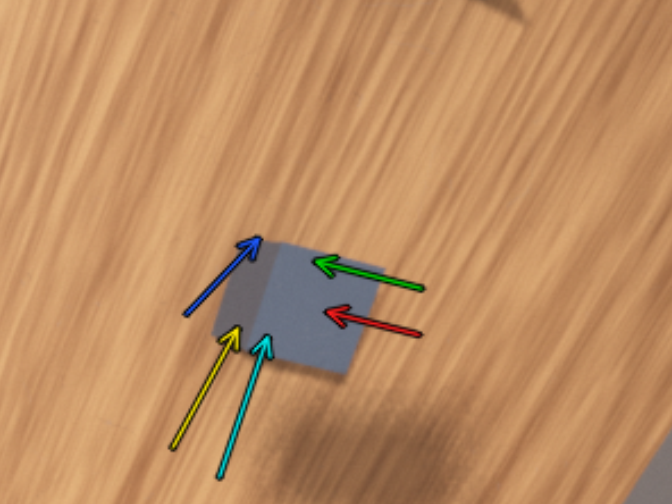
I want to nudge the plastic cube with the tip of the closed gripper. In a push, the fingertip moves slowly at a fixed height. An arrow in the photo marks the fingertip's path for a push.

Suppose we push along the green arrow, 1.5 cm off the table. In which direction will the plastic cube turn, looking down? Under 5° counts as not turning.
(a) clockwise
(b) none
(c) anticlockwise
c

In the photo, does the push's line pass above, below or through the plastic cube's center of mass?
Above it

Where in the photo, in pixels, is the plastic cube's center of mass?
(290, 304)

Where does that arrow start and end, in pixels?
From (421, 288) to (316, 261)
